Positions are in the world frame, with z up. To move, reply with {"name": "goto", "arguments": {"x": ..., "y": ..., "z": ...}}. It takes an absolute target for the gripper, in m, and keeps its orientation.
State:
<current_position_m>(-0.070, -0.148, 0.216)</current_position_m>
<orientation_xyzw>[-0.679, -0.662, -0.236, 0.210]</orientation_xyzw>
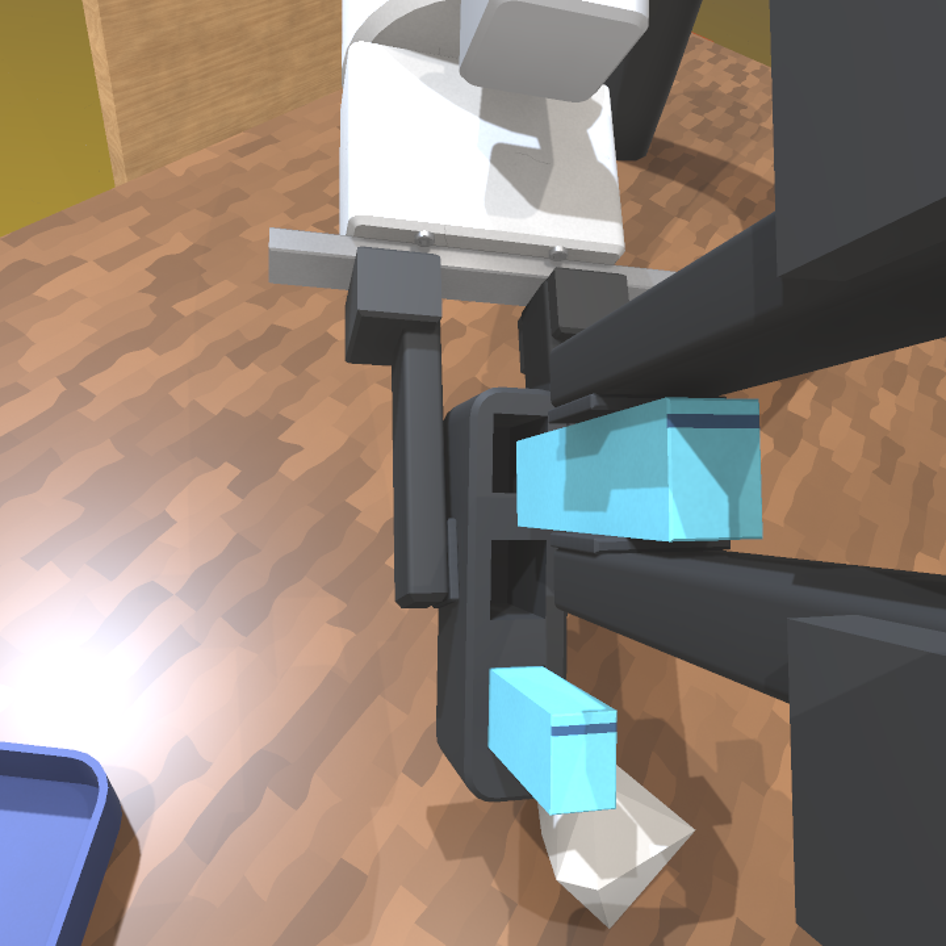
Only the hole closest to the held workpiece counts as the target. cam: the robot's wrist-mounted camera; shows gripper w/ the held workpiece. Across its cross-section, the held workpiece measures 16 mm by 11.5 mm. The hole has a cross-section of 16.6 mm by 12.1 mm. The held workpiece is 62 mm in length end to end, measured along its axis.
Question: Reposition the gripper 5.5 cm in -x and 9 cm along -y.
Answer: {"name": "goto", "arguments": {"x": -0.125, "y": -0.238, "z": 0.216}}
